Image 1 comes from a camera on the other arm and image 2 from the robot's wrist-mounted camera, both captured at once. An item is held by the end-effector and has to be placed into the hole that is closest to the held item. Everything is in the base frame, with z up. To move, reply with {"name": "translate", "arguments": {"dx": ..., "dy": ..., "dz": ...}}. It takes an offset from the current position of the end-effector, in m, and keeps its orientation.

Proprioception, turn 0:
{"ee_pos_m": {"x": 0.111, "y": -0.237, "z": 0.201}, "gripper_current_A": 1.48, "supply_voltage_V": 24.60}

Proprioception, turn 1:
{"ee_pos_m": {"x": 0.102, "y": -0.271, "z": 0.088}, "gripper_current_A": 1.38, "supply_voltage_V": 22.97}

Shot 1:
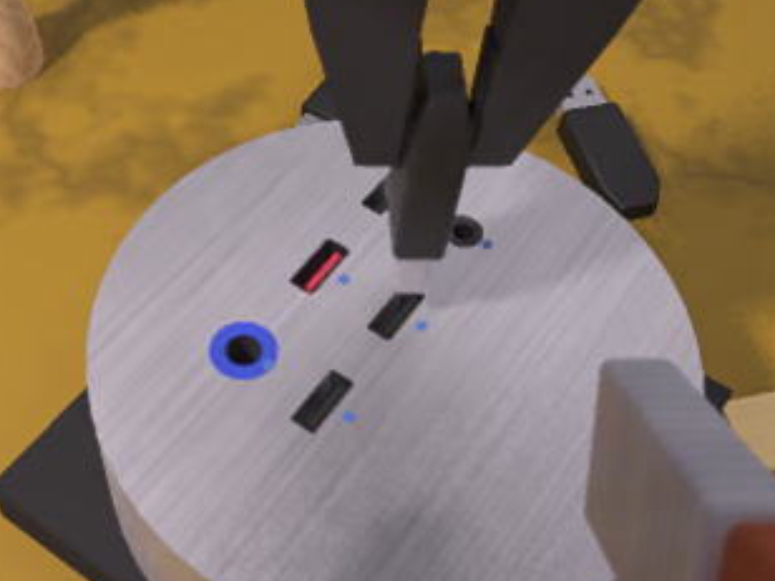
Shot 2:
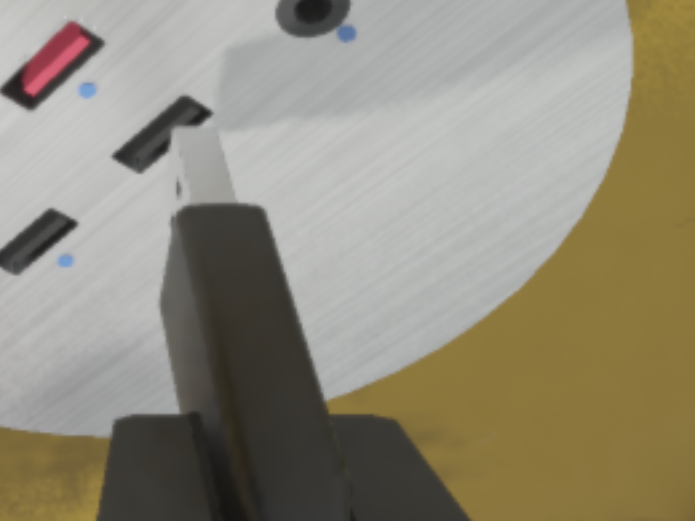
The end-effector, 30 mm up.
{"name": "translate", "arguments": {"dx": 0.000, "dy": 0.000, "dz": 0.030}}

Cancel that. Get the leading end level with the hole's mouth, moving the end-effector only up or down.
{"name": "translate", "arguments": {"dx": 0.000, "dy": 0.000, "dz": -0.009}}
